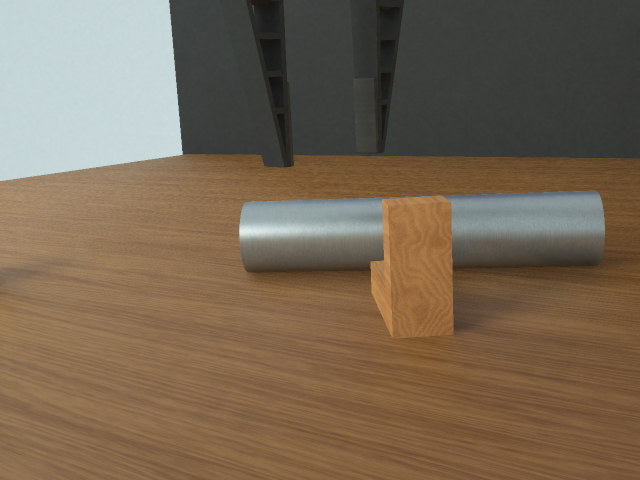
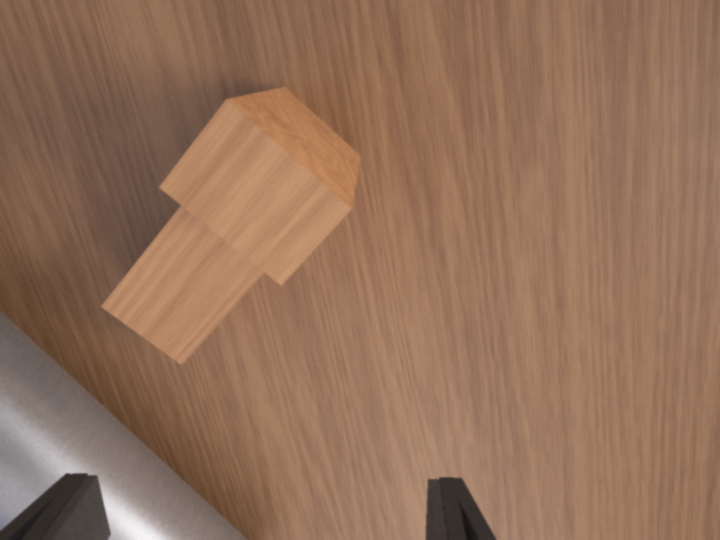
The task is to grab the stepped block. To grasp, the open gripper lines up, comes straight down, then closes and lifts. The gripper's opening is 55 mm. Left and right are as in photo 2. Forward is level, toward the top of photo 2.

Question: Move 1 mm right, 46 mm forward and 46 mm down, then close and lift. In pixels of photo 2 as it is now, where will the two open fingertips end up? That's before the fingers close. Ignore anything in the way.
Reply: (171, 182) and (419, 181)

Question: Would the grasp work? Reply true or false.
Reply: true
